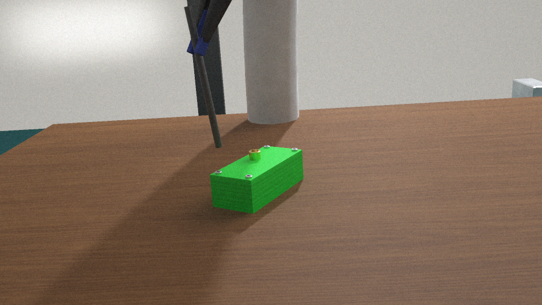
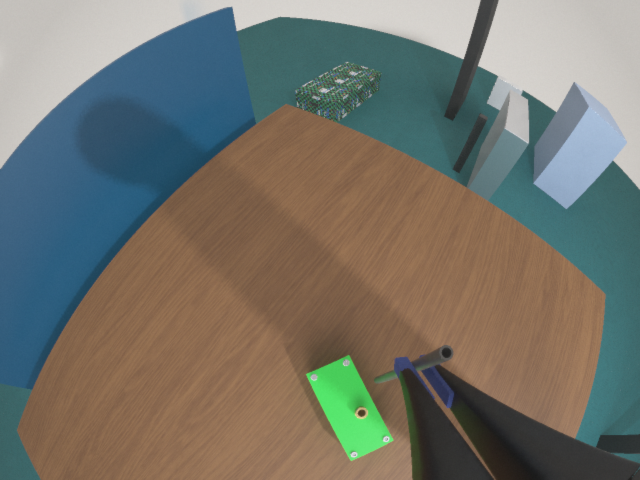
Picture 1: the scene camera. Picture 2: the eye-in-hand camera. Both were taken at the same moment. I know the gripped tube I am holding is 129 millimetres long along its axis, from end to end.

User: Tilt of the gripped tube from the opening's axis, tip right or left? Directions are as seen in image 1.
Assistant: Right
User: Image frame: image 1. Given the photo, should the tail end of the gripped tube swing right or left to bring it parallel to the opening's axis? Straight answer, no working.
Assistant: Right
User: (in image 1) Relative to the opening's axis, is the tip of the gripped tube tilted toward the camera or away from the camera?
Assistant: Away
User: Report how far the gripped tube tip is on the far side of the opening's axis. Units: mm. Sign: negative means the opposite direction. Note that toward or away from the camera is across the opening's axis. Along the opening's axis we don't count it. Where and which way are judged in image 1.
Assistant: -4.1
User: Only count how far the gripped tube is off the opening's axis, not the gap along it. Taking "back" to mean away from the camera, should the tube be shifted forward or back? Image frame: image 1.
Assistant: back
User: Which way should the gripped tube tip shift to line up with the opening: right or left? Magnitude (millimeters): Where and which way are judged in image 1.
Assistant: Right, 33.1 mm
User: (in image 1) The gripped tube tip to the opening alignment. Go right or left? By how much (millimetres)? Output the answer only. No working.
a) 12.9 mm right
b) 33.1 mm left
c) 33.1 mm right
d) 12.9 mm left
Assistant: c
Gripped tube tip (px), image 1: (219, 146)
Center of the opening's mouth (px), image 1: (254, 150)
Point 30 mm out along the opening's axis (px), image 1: (252, 120)
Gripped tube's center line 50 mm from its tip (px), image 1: (207, 95)
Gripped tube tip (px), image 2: (377, 380)
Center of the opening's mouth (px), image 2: (361, 413)
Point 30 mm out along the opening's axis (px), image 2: (367, 419)
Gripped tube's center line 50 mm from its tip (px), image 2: (393, 374)
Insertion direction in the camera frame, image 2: [0.00, 0.48, 0.88]
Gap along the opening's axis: 7.9 mm
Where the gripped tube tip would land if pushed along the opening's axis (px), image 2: (376, 379)
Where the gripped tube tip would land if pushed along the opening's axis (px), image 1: (219, 154)
